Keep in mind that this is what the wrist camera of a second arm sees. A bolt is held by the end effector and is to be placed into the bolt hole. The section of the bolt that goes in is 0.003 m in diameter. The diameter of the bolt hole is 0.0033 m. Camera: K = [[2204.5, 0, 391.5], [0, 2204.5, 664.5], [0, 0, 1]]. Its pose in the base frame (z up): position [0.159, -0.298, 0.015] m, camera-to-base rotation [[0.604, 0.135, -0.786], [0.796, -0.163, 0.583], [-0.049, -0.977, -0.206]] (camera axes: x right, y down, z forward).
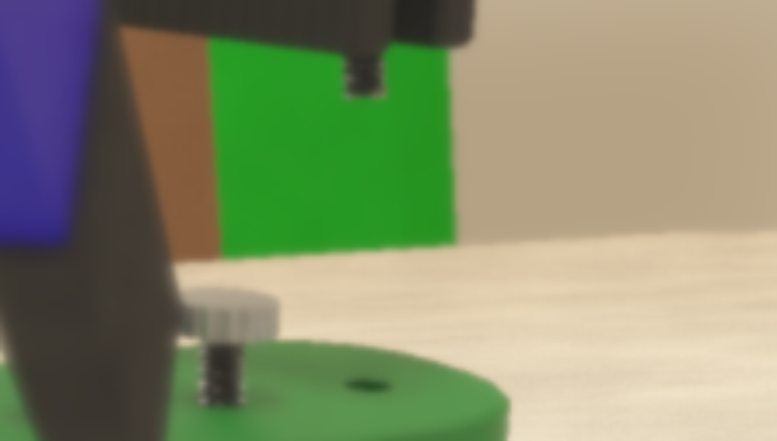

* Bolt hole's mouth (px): x=368, y=385
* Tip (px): x=364, y=95
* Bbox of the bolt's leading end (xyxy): [341, 92, 387, 98]
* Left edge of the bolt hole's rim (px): x=343, y=384
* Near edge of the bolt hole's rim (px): x=368, y=391
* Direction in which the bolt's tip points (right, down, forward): [0.04, 0.93, 0.36]
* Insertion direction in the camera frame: [-0.06, 0.94, 0.34]
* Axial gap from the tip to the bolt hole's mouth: 18.9 mm
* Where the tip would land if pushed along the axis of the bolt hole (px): x=349, y=383
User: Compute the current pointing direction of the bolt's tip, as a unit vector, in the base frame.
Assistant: [-0.14, 0.09, -0.99]
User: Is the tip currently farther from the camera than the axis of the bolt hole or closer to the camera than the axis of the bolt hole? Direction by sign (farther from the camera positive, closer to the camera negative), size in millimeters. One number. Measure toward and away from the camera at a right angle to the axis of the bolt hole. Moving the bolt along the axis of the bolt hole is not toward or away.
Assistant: +0.4
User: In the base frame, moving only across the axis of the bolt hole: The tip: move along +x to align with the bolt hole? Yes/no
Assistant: Yes
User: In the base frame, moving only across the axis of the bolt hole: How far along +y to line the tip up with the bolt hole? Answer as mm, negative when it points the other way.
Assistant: +0.8
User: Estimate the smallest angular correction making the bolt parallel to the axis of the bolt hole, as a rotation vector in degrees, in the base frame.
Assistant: [-5, 2, 1]
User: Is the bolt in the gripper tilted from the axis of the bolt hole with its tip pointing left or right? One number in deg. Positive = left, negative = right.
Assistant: -6
